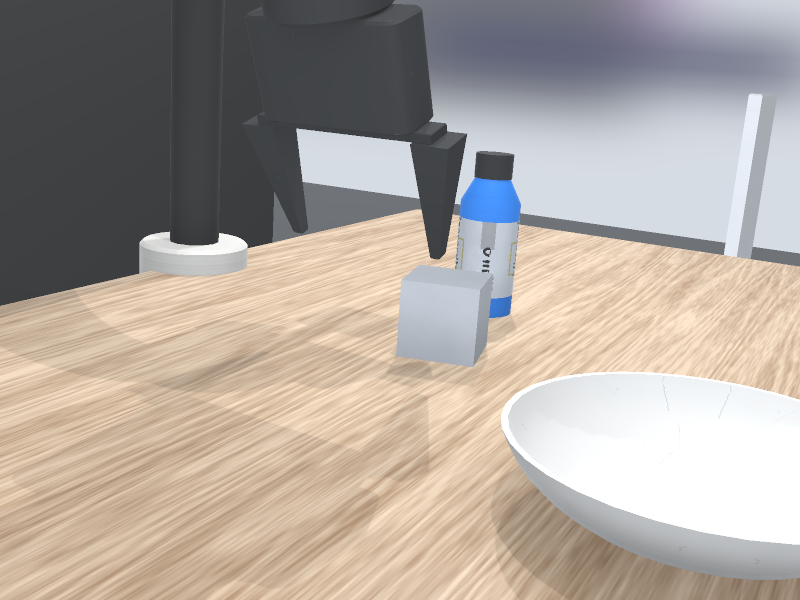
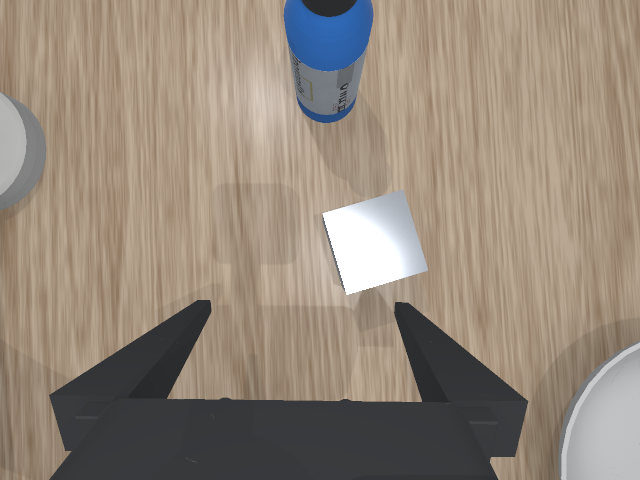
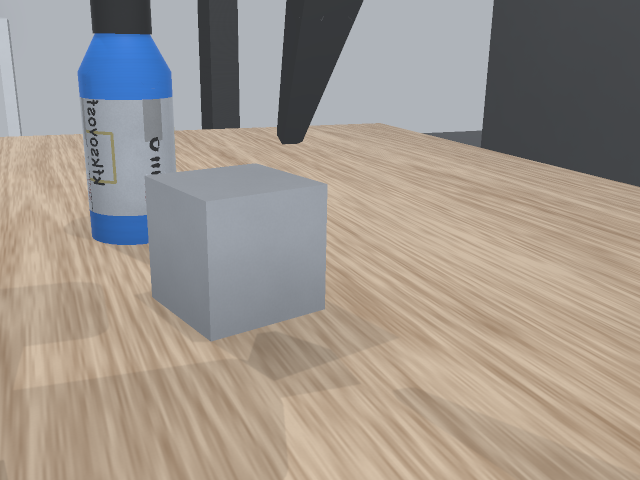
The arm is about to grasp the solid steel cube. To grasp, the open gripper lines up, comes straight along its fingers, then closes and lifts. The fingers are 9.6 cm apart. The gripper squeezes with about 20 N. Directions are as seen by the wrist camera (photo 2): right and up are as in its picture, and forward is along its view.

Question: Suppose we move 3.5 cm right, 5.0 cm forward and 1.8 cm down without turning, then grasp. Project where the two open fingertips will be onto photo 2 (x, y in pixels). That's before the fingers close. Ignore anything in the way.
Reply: [287, 317] and [430, 319]

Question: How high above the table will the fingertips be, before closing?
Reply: 1.8 cm

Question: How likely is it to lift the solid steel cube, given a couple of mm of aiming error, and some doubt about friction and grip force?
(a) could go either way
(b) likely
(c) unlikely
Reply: c

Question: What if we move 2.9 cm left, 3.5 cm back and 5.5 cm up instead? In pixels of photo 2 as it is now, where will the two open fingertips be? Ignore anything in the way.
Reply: [114, 191] and [342, 193]
